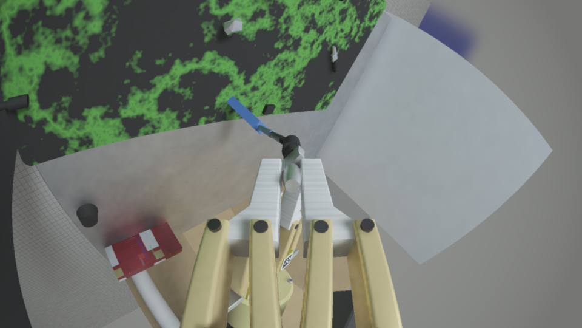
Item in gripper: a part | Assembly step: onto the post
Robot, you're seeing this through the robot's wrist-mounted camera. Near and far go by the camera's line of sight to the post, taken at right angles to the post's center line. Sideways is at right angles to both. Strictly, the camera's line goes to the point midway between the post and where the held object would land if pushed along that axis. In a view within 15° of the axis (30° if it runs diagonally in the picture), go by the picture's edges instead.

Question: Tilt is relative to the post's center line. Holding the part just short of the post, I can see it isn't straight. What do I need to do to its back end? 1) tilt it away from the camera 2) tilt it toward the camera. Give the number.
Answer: 1
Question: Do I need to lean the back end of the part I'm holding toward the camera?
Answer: No.
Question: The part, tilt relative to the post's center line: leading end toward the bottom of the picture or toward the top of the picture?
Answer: up
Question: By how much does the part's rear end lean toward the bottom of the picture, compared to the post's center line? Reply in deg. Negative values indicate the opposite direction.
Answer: 11.0
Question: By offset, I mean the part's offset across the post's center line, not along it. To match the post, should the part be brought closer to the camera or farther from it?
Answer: Closer
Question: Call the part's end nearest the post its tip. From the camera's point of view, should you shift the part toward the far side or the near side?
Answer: The near side
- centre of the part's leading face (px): (291, 143)
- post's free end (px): (283, 140)
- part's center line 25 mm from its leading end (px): (291, 152)
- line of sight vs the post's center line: 14.6°
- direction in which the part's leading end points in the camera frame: [0.00, -0.31, 0.95]
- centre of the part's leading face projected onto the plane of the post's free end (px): (290, 142)
